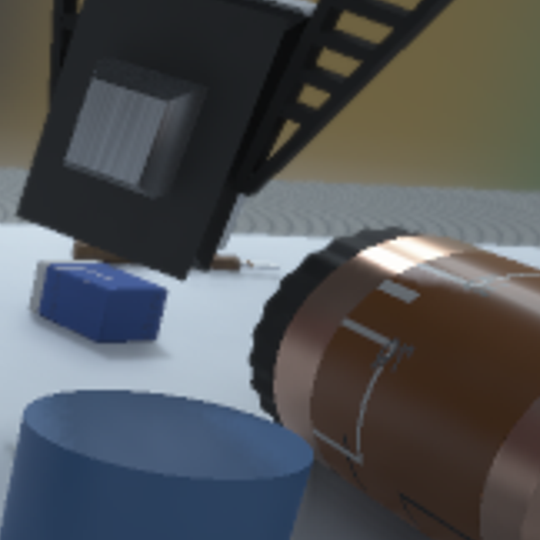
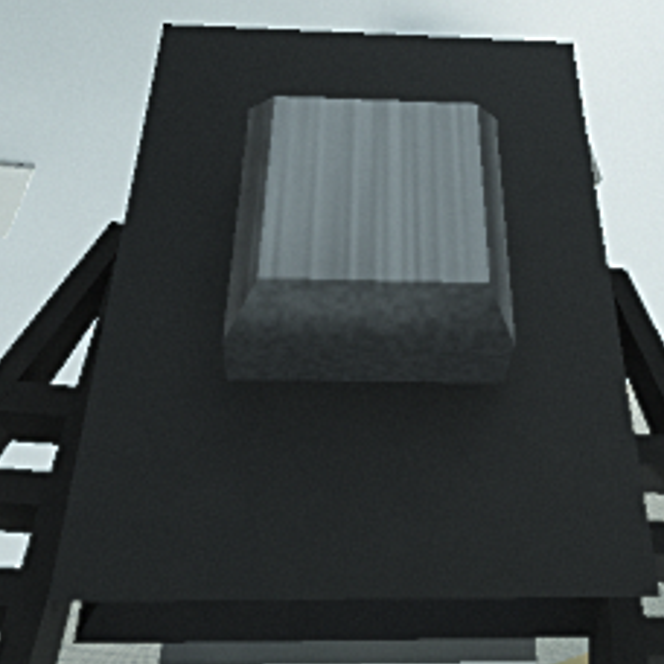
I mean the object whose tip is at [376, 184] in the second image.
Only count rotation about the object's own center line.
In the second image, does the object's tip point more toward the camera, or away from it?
toward
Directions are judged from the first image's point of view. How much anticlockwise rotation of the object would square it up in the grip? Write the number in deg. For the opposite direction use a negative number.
-4
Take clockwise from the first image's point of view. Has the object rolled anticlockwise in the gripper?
yes
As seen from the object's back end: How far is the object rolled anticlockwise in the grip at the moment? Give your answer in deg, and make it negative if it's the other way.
-4
